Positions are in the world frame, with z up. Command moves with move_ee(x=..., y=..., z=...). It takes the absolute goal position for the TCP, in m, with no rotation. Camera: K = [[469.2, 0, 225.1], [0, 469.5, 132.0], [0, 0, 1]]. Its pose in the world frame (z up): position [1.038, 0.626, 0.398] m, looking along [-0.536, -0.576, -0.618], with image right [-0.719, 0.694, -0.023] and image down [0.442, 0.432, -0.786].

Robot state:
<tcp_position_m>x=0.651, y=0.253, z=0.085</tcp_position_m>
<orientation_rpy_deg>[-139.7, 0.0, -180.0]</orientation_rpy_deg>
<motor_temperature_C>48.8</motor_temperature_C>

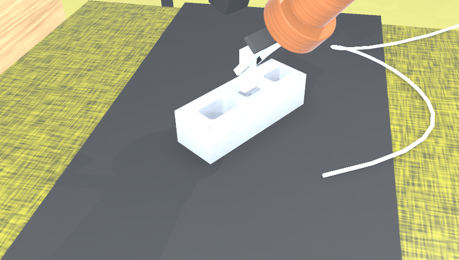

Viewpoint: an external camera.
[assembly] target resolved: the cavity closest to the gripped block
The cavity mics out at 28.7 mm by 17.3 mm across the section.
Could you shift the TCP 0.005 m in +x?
move_ee(x=0.656, y=0.253, z=0.085)
